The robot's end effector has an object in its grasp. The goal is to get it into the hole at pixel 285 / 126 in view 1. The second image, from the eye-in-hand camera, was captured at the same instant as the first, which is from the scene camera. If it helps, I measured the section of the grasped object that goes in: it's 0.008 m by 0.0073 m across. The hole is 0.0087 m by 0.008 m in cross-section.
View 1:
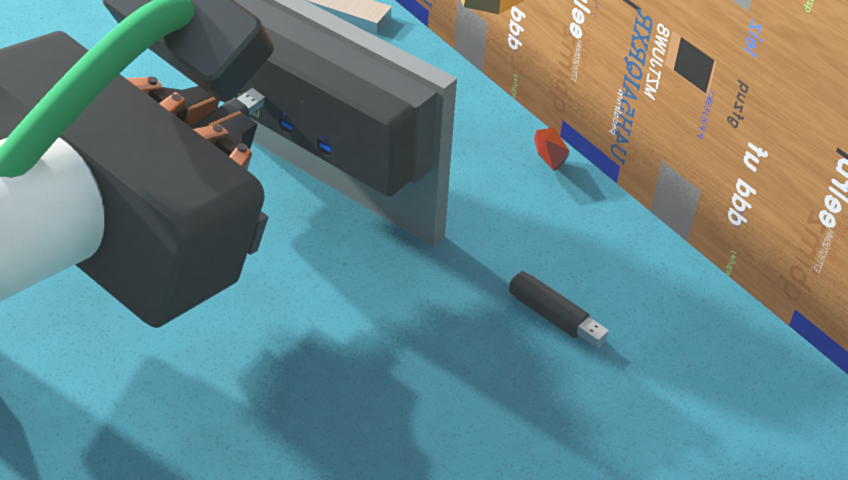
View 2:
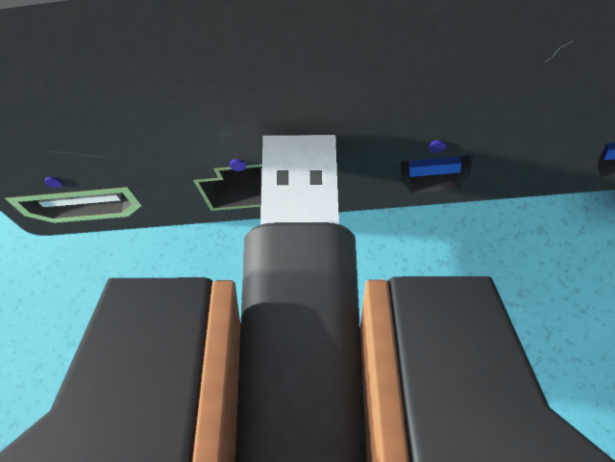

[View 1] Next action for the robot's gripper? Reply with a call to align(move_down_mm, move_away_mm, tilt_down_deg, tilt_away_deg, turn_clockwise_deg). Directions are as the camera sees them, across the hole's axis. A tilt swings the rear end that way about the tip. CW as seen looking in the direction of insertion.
align(18.5, -2.9, 0, 0, -9)

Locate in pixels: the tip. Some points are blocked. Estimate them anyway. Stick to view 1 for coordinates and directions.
[258, 97]

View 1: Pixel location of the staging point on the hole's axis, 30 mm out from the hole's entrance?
[241, 158]

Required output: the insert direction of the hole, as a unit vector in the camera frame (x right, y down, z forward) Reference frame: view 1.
[0.62, -0.54, 0.58]

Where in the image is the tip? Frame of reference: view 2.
[299, 152]

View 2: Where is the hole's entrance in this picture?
[435, 175]

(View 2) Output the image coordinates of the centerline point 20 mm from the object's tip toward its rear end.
[300, 317]

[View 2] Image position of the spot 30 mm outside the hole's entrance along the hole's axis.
[464, 418]

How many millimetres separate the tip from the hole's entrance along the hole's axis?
1.2 mm

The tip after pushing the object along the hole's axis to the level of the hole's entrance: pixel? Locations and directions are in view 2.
[299, 143]

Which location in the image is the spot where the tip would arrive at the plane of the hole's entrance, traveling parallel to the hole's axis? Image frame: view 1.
[260, 96]
